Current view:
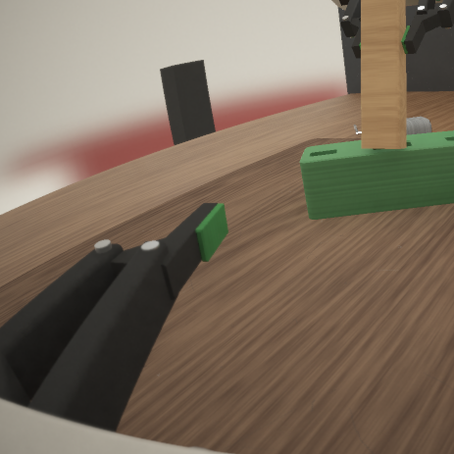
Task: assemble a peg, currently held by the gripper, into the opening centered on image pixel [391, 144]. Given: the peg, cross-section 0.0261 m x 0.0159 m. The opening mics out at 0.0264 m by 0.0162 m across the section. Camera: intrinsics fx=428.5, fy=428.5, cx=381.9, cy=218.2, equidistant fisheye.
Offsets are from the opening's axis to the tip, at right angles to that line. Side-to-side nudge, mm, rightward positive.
5.4 mm
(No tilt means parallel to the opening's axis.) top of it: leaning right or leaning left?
right
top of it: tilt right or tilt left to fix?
left
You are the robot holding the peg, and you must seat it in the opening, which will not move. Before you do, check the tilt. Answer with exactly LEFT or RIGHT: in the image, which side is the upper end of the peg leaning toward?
RIGHT
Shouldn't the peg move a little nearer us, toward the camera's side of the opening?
No
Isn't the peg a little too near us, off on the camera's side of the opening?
Yes
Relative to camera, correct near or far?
Far
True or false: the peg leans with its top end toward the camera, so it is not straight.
False
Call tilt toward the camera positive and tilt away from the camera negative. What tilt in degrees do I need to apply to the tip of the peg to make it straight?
-10.7°
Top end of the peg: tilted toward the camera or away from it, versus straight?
Away
